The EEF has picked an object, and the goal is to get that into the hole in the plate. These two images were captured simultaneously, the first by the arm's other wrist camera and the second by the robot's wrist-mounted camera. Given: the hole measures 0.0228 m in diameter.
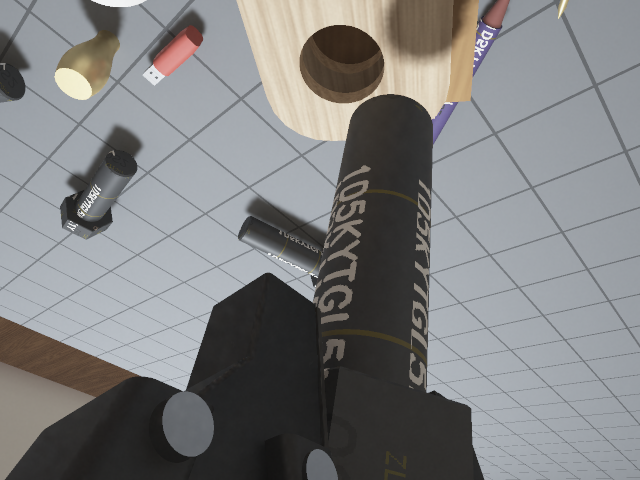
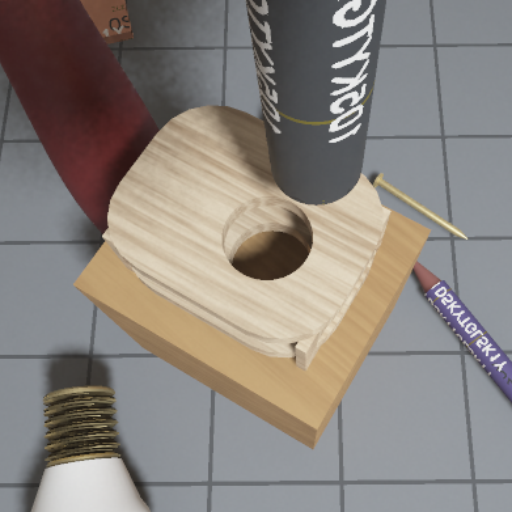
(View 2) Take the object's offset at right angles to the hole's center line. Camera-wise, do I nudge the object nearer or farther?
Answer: nearer
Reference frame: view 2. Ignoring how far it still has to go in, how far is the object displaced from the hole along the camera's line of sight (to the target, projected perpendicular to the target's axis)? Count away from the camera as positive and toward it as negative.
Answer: +8 mm
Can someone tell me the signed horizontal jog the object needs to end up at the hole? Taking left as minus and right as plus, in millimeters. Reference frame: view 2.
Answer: -12 mm
